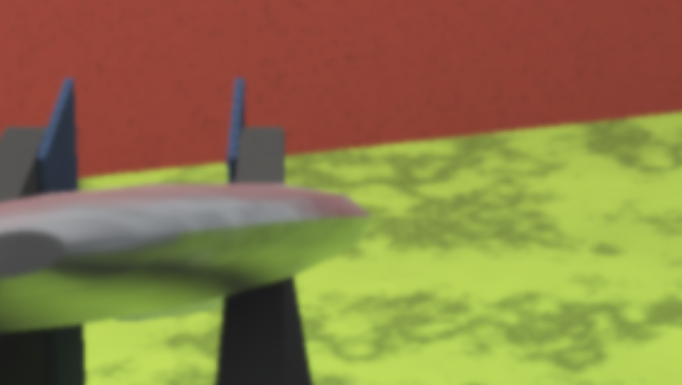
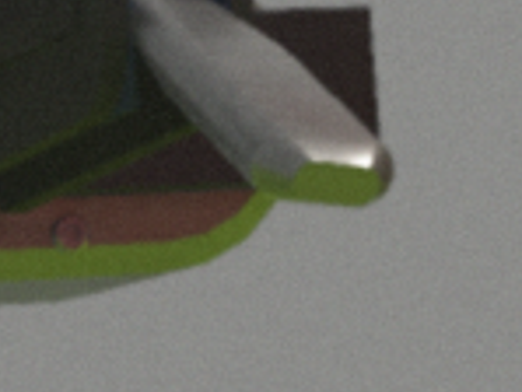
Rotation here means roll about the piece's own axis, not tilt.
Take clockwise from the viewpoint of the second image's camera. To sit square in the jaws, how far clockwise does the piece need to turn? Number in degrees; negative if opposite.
-8
